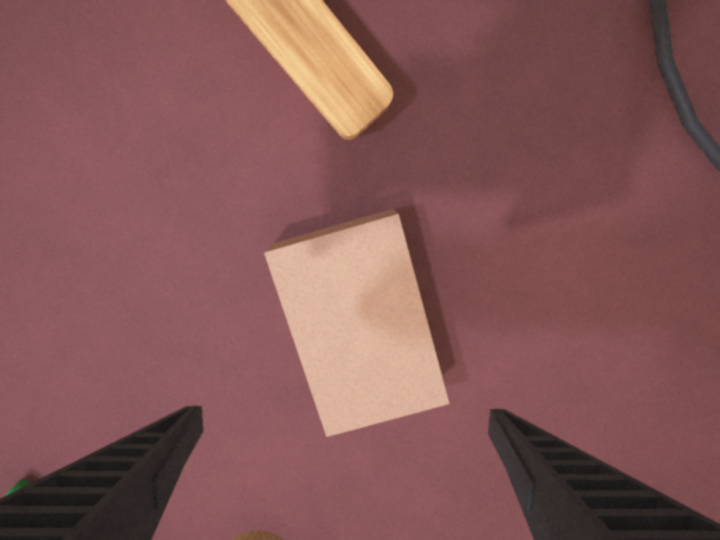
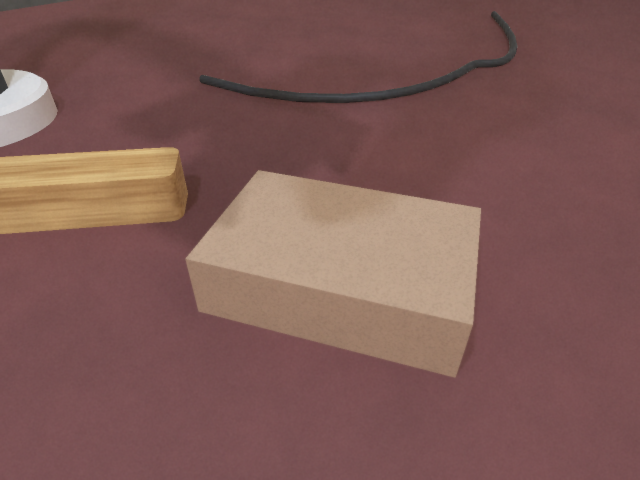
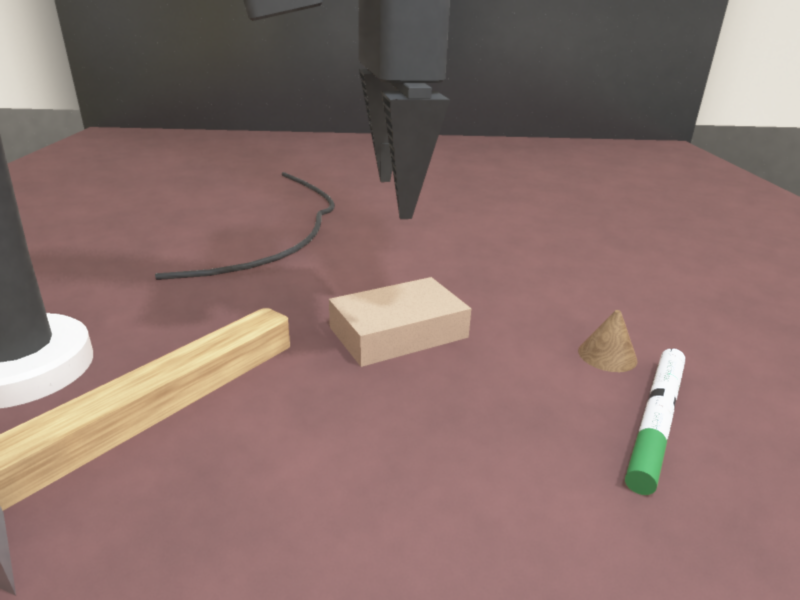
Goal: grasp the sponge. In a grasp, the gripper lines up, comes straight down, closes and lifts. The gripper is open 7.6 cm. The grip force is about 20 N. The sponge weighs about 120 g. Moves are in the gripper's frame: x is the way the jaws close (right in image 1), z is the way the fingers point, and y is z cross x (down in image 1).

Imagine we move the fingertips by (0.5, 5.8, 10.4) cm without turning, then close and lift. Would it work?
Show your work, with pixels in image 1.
Open fingertips: (281, 413) and (429, 415)
Their height above the table: 0.9 cm
Way in: clear.
The fingers overlap it by 1.7 cm from their tips.
They only catch its edge, so the first finger pushes it aside.
Answer: No
